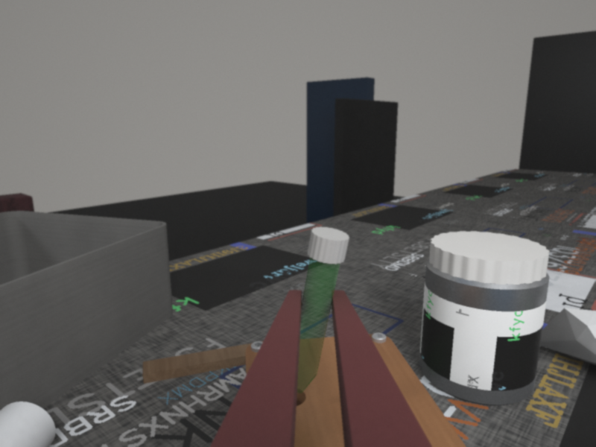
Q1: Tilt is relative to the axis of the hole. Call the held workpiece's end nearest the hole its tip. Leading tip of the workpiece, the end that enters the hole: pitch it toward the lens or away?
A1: Toward the lens

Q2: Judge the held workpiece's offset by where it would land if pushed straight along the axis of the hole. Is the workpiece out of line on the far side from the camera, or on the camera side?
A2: On the camera side, 5.8 mm.

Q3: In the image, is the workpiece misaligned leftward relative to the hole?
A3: No

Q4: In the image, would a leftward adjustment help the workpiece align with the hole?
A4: Yes

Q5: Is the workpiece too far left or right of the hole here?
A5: right

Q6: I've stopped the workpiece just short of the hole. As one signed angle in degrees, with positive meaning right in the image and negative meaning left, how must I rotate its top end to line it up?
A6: -9.4°
